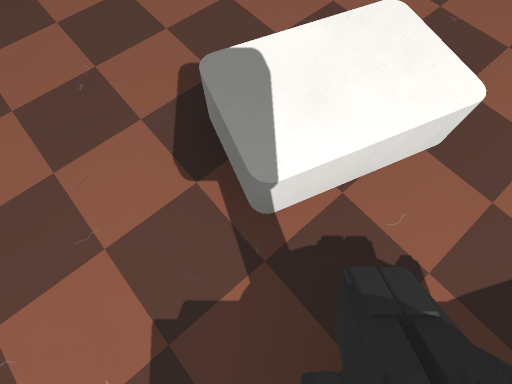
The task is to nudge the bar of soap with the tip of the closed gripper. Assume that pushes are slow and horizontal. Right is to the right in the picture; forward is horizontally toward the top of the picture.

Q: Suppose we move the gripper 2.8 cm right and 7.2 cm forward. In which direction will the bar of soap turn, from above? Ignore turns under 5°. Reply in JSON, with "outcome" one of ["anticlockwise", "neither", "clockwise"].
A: {"outcome": "anticlockwise"}

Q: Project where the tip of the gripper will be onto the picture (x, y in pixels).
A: (414, 105)

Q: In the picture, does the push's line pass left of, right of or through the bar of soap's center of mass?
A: Right of it
